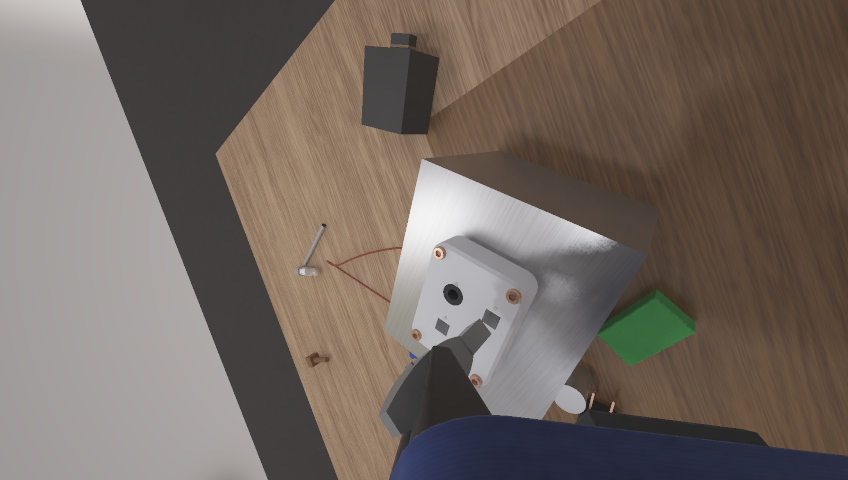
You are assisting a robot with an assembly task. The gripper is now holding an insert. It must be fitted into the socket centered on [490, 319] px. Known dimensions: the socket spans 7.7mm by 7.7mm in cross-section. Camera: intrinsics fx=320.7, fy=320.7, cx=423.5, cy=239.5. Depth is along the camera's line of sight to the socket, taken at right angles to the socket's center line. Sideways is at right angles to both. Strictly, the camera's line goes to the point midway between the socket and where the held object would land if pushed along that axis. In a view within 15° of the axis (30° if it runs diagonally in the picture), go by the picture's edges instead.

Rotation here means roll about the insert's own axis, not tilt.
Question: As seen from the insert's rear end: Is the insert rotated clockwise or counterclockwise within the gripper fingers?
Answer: clockwise

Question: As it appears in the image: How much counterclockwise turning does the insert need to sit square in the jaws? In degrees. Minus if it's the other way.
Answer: 22
